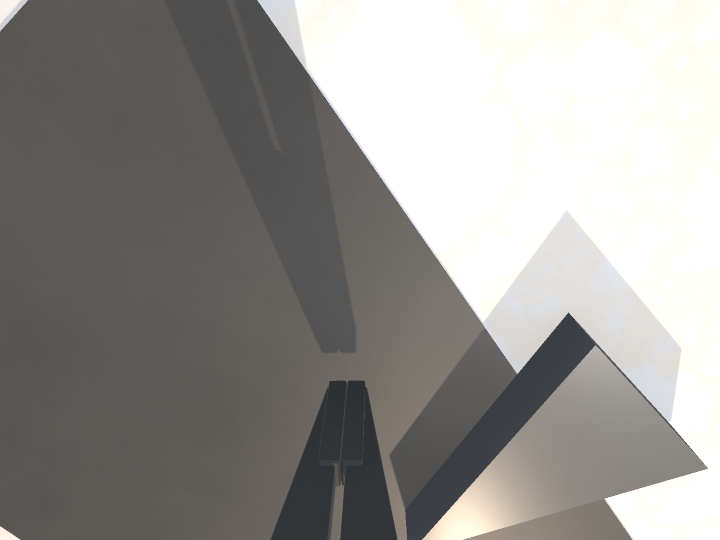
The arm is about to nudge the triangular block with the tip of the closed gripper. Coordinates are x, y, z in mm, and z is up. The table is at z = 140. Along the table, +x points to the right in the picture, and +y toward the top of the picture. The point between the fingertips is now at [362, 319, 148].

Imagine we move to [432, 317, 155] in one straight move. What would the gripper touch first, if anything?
The triangular block

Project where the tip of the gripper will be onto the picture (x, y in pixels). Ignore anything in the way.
[590, 420]

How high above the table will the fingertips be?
15 mm

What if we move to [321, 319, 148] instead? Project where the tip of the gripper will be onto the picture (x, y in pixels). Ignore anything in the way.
[213, 388]
